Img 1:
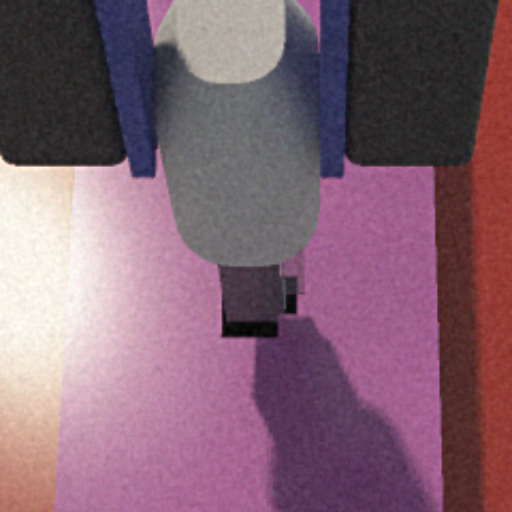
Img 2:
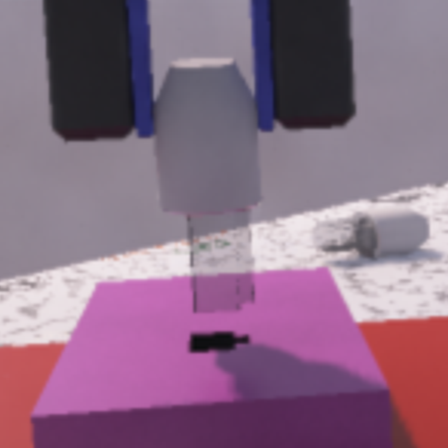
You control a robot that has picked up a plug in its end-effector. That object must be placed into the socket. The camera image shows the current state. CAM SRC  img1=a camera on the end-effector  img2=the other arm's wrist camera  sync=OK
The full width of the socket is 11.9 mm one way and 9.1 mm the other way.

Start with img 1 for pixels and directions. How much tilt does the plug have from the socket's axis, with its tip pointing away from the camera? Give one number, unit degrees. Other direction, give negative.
5
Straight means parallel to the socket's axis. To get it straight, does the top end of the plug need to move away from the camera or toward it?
Away
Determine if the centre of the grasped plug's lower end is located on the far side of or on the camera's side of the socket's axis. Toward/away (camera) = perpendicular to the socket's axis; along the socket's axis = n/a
camera's side
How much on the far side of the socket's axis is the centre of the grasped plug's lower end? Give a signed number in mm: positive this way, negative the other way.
-2.6
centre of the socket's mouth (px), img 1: (250, 295)
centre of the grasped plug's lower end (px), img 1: (256, 275)
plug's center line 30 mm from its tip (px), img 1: (235, 72)
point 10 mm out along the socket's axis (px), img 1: (244, 236)
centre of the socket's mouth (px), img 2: (212, 341)
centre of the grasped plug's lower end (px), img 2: (217, 300)
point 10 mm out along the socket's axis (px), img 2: (208, 276)
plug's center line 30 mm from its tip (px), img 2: (204, 99)
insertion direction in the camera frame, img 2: [0.05, 0.99, 0.13]
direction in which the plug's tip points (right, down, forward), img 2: [0.04, 0.98, 0.22]
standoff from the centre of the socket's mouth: 6.8 mm
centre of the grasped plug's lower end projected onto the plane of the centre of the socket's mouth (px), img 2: (219, 345)
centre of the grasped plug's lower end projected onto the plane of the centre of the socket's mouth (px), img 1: (259, 313)
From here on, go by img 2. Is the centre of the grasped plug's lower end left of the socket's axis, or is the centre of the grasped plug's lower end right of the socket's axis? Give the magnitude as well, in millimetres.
right, 1.1 mm
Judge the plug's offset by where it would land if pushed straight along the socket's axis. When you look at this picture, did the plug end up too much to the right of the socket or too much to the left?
right
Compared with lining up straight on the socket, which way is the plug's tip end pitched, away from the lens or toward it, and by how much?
Away from the lens, 5°
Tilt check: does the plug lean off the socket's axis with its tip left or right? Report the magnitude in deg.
0°
